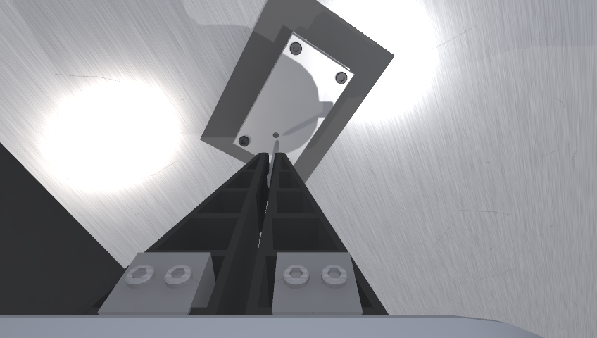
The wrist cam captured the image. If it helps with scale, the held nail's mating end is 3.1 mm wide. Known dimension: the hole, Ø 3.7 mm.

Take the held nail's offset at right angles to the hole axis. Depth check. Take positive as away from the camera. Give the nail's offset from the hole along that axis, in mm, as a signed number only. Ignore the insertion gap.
+2
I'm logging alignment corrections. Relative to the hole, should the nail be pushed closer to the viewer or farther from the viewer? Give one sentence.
It should be pushed closer to the viewer.
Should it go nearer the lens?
Yes
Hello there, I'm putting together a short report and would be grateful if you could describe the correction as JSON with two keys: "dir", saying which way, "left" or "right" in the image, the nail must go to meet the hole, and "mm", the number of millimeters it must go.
{"dir": "left", "mm": 2}
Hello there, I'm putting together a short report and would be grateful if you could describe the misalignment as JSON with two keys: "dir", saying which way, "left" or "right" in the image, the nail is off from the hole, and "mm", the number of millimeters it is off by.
{"dir": "right", "mm": 2}
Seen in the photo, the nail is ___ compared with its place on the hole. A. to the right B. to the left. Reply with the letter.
A
